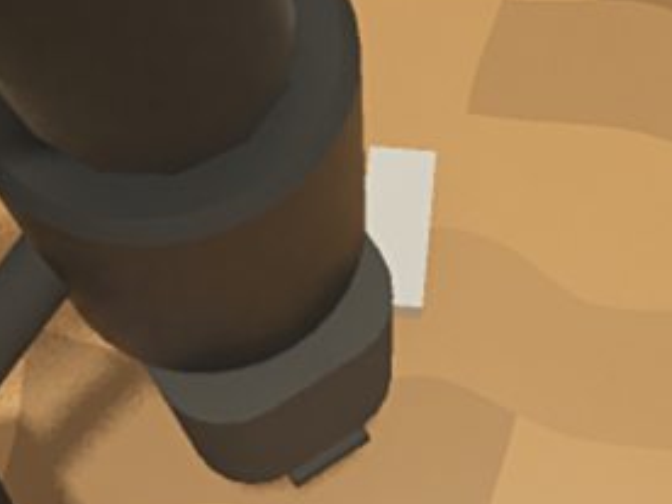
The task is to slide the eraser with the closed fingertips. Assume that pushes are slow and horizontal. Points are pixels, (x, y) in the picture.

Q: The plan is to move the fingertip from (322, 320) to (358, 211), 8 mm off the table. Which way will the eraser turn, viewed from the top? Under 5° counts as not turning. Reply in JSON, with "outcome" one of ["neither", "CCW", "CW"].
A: {"outcome": "neither"}
